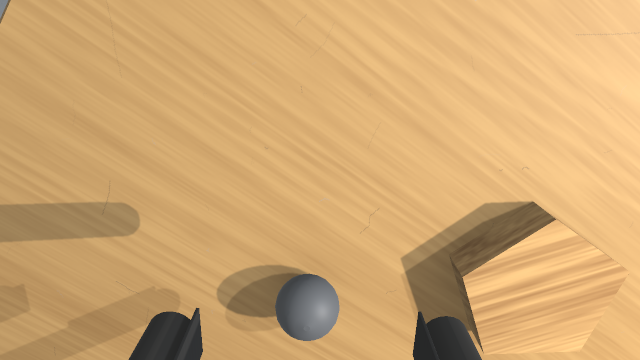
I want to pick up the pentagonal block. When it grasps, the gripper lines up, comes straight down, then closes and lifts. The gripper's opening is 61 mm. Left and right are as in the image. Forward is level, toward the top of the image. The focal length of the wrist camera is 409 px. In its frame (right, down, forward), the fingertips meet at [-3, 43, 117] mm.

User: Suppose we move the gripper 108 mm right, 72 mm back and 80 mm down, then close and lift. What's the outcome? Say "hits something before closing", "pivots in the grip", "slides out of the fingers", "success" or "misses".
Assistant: success

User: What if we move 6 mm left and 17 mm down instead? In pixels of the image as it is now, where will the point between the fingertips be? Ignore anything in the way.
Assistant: [291, 295]
